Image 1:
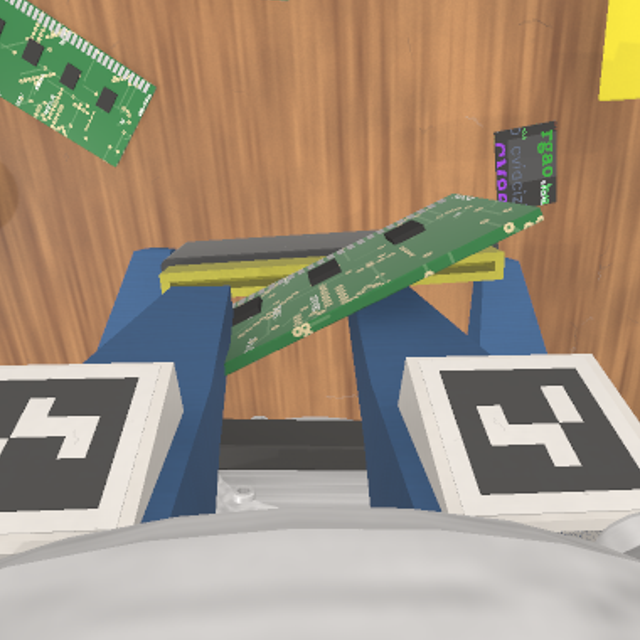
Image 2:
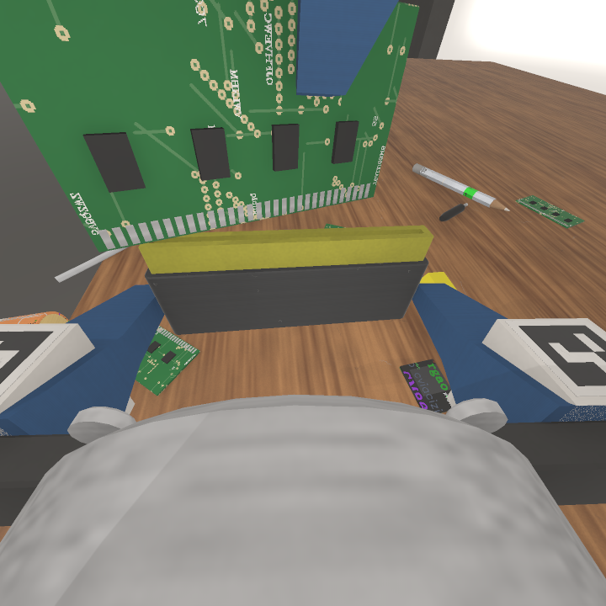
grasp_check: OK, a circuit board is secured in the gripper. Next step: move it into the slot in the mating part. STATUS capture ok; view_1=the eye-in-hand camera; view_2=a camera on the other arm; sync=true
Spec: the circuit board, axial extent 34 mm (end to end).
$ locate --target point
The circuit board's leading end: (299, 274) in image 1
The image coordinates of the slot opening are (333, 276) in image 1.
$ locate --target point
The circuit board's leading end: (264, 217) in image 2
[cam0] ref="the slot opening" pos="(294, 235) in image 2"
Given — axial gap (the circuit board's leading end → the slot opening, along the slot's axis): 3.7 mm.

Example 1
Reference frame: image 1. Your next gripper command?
Twist the circuit board 23 degrees clockwise, as seen from its back end. Shift the circuit board 7 mm right and 1 mm down in the image. Then guide it straight in.
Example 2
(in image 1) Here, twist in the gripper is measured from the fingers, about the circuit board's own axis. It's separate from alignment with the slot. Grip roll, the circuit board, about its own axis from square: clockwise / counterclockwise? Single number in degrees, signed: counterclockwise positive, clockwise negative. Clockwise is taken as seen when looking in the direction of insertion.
+26
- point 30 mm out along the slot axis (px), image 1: (348, 326)
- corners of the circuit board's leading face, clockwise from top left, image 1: (154, 342), (446, 196), (450, 204), (159, 349)
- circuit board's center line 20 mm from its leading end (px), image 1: (303, 301)
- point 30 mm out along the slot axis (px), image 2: (295, 58)
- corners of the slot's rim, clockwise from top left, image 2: (155, 238), (417, 229), (421, 233), (152, 243)
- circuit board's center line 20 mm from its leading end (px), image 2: (258, 106)
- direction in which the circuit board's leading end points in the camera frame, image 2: [-0.05, 0.72, 0.70]
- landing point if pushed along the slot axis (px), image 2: (265, 232)
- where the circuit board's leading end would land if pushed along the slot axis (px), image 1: (299, 270)
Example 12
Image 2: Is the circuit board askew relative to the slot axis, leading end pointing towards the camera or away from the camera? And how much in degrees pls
1 degree towards
